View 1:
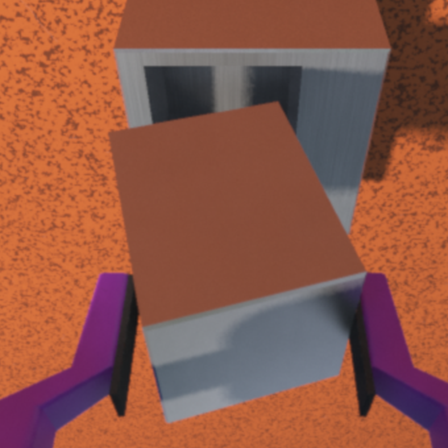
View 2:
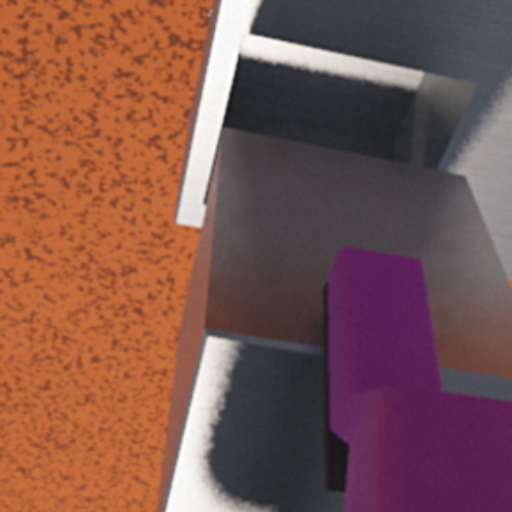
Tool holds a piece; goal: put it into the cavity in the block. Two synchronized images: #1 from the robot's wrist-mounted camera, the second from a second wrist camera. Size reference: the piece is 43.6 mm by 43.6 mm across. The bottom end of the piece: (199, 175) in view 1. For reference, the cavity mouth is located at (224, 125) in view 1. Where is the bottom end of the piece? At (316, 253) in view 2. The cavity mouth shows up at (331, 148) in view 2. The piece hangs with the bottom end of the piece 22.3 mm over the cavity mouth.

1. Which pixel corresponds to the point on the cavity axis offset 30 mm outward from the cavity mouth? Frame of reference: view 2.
(332, 263)

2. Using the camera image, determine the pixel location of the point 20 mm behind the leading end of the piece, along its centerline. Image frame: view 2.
(322, 319)

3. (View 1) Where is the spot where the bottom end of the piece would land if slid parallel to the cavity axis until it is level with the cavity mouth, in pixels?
(203, 122)

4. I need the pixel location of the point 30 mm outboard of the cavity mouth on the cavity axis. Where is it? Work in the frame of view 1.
(222, 199)

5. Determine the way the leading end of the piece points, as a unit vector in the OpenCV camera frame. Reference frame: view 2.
[-0.05, -0.51, 0.86]

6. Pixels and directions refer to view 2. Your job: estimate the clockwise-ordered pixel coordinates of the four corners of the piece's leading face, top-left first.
(225, 129), (460, 176), (393, 357), (183, 323)

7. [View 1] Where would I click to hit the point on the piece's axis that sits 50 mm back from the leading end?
(249, 332)

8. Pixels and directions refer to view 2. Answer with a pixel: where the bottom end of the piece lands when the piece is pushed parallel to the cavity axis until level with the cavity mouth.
(316, 170)

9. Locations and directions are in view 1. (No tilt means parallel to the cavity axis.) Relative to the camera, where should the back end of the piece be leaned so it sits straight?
Away from the camera

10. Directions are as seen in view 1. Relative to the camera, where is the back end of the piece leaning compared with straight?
Toward the camera

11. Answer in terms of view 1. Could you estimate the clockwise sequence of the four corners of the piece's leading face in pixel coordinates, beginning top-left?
(110, 131), (274, 102), (269, 209), (134, 238)
